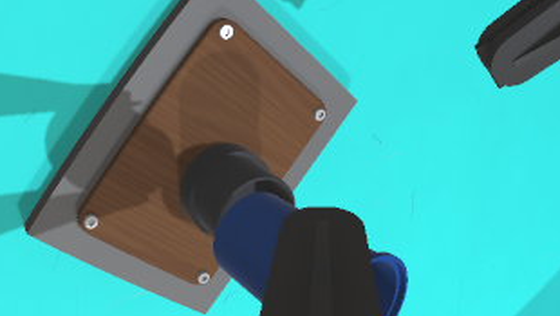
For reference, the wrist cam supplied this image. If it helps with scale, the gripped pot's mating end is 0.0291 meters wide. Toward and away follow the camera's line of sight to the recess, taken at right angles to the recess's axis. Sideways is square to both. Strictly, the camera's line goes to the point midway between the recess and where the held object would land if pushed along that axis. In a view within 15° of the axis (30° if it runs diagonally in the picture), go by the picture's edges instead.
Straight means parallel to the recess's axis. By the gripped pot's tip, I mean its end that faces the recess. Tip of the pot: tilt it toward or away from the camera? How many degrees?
Away, 4°

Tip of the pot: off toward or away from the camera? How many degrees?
Toward, 4°

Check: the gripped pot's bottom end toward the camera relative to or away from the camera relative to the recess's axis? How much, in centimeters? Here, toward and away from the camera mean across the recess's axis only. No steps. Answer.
2.0 cm toward

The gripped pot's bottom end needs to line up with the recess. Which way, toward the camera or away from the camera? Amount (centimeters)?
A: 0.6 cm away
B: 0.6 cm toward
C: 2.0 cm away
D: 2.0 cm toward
C

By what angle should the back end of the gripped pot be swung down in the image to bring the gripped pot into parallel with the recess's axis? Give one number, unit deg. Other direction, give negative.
5

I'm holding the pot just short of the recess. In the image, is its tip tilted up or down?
Down
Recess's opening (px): (258, 218)
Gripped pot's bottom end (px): (251, 234)
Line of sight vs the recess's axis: 41°
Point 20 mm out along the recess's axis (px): (286, 243)
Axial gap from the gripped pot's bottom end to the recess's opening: 2.6 cm
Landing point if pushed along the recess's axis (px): (216, 201)
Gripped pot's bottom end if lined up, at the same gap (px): (295, 250)
